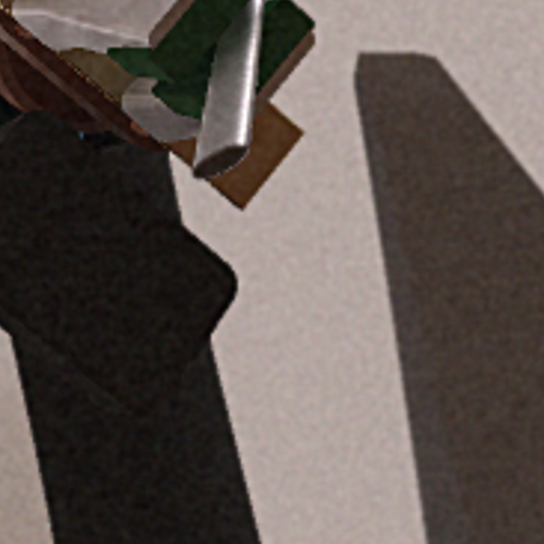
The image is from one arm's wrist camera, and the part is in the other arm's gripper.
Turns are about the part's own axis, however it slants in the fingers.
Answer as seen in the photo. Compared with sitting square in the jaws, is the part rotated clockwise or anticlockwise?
clockwise
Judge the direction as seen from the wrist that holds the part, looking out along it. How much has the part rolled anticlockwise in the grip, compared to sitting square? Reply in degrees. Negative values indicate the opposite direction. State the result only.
15
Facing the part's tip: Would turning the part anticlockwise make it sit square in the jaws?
yes
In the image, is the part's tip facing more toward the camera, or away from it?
toward
